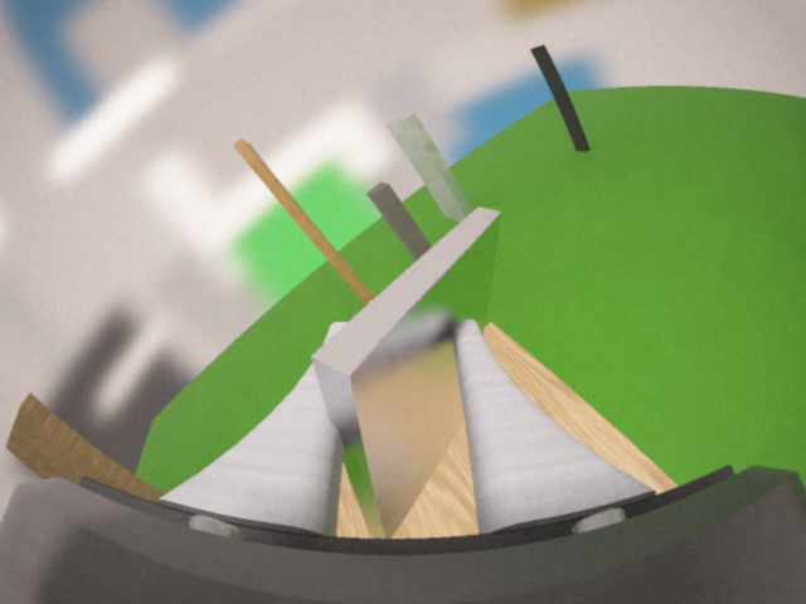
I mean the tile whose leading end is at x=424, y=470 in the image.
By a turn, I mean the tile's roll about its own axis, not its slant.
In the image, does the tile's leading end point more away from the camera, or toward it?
away
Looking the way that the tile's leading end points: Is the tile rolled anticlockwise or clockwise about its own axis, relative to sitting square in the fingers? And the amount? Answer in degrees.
31° clockwise
